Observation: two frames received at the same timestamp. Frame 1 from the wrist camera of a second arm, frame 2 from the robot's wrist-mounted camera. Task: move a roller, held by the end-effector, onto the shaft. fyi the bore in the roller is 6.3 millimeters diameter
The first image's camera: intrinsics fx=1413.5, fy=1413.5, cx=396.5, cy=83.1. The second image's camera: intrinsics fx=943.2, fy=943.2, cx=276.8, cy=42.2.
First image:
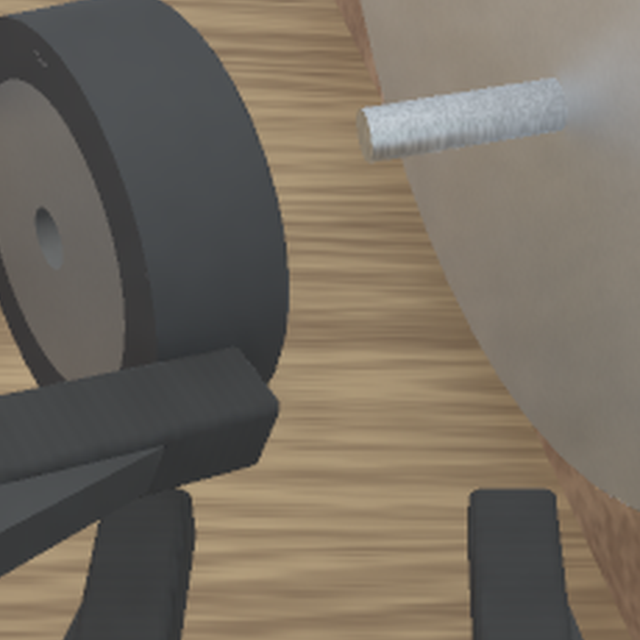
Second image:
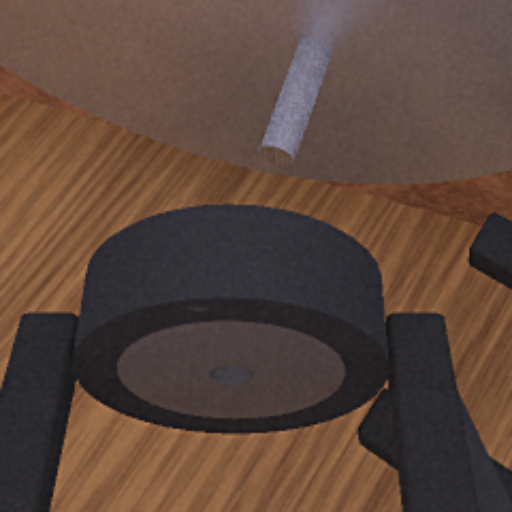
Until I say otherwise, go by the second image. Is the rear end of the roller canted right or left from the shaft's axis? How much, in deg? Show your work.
Leading end at x=234, y=283
10 mm back along its center line: x=232, y=346
If it were straight, that would be at x=211, y=346
The difference has a component of 19.1 px right
At about 6.95 px/mm, that's 19.1 / 6.95 = 2.7 mm
Its rear end leans asin(2.7 / 10) = 16° that way, so its leading end points left
Final answer: Right, 16 degrees
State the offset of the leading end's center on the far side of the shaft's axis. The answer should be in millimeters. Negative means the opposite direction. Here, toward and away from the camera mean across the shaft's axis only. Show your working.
The second image: leading end at x=234, y=283, shaft at x=276, y=156
The first image: leading end at x=176, y=199, shaft at x=364, y=135
Let g be the gap along the axis, d the offset away from the second image's camera, and s the offset to the right in the second image
s ≈ 0.5 mm
In the second image it looks 20.0 mm out along the axis: 0.89 g + 0.45 d = 20.0
In the first image it looks 3.4 mm across the axis (down is positive): 0.59 d + 0.8 s = 3.4
Solving: g = 19.9 mm, d = 5.1 mm
Final answer: +5.1
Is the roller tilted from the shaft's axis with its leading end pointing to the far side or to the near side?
Far side
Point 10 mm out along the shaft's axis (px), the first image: x=271, y=151
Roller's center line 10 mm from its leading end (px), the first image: x=87, y=226
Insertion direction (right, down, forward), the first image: [0.95, -0.15, 0.27]
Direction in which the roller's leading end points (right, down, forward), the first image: [0.80, -0.22, 0.56]
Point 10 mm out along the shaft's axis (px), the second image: x=256, y=211
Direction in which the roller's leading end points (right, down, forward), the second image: [0.00, -0.73, 0.68]
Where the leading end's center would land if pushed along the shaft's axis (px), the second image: x=275, y=170
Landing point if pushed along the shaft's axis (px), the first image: x=361, y=168
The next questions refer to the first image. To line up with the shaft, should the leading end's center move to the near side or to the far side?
Near side
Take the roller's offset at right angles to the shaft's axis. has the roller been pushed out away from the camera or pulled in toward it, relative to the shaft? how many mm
pushed out away from the camera, 3.7 mm
